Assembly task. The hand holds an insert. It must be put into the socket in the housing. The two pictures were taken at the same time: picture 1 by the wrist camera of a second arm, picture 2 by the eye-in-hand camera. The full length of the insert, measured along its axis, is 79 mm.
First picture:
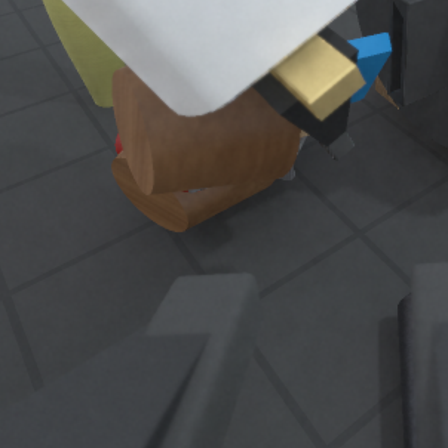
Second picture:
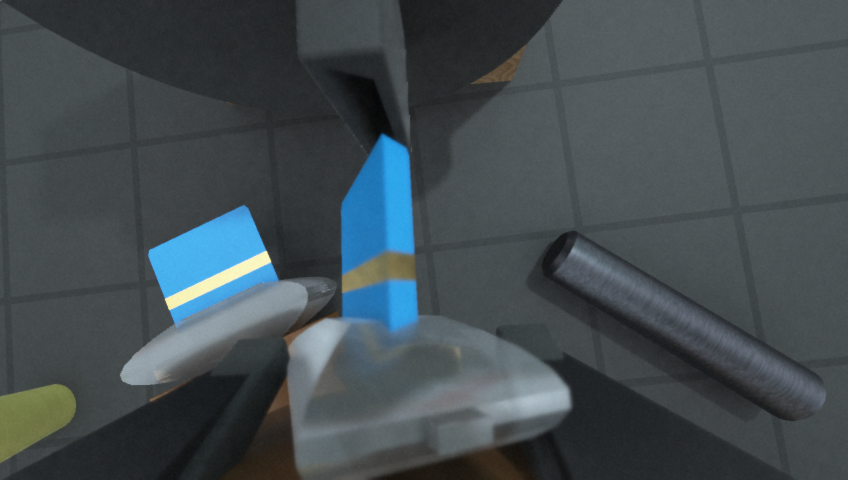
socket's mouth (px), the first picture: [396, 52]
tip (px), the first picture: [373, 70]
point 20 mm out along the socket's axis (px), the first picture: [347, 71]
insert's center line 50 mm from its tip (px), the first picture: [236, 106]
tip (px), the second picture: [369, 177]
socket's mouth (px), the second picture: [373, 123]
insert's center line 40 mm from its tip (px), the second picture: [377, 409]
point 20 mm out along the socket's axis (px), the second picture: [380, 239]
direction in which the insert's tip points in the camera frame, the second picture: [-0.06, -0.98, 0.19]
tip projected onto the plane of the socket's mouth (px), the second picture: [367, 135]
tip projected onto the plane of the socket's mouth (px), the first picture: [392, 63]
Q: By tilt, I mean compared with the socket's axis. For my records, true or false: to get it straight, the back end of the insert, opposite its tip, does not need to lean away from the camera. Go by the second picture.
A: False
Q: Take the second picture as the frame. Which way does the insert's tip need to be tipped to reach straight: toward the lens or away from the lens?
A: Toward the lens, by 7.0°.
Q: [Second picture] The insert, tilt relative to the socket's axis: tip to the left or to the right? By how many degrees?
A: right, 1.1°
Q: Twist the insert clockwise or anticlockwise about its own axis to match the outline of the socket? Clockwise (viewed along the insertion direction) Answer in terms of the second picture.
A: anticlockwise
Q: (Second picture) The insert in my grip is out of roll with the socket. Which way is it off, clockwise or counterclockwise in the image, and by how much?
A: Clockwise, by 25.2°.
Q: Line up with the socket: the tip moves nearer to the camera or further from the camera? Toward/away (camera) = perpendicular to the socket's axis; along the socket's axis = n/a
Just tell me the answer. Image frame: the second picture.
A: nearer
